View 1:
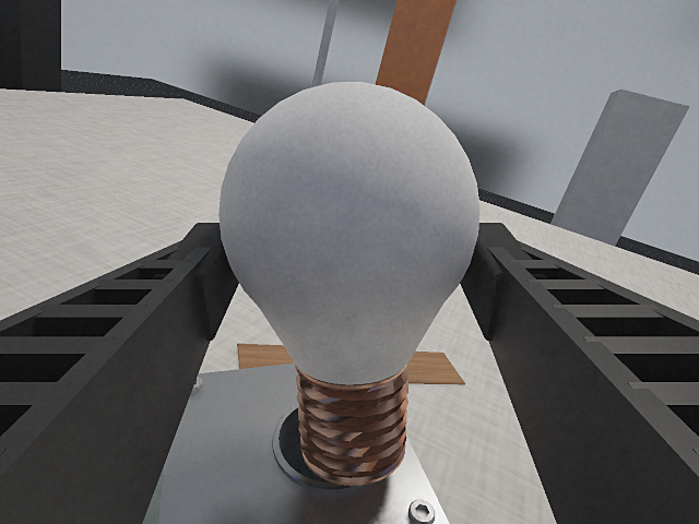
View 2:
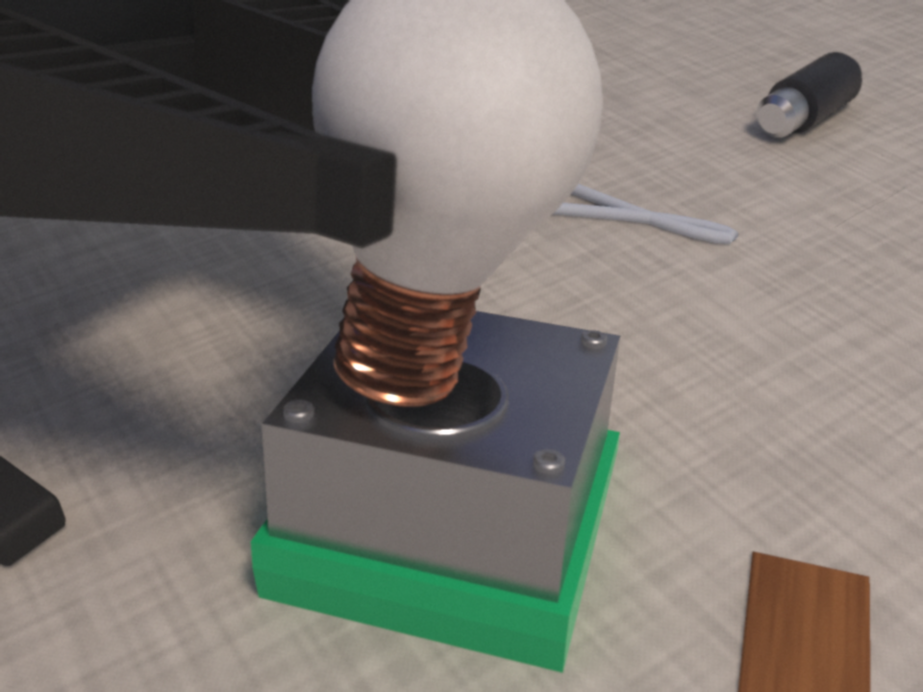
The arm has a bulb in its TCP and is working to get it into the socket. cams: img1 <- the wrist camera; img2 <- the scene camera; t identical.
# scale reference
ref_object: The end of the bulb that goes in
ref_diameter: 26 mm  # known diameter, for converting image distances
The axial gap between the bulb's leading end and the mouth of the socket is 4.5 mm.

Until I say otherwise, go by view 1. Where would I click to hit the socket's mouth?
(330, 436)

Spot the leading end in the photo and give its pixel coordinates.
(353, 447)

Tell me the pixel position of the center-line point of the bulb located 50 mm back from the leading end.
(350, 249)

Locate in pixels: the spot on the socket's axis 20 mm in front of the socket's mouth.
(336, 377)

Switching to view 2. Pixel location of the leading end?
(394, 373)

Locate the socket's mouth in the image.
(436, 390)

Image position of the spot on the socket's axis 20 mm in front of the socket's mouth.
(439, 305)

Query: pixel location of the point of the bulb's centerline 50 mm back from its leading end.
(448, 142)

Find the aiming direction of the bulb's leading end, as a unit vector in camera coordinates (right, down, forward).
[-0.23, 0.85, 0.48]

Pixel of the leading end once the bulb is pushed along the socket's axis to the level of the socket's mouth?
(393, 391)

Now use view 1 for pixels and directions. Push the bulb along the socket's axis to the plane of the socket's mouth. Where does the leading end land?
(351, 460)

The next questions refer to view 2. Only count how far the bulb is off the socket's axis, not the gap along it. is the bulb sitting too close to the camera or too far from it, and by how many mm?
too close to the camera, 0.7 mm

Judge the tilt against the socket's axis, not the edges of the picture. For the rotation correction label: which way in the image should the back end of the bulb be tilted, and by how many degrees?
Left, 11°

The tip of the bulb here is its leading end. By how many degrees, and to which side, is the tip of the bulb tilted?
11° to the left

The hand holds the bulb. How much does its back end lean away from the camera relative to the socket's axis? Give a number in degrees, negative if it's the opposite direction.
0

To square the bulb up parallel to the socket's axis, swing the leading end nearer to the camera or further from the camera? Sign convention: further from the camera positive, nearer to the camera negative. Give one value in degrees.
0

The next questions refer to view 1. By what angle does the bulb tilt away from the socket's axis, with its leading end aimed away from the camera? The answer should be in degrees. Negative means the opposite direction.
-9

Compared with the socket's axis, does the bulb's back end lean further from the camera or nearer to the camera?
Further

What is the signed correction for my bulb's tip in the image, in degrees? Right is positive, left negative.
-7°

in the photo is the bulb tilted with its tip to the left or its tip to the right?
right
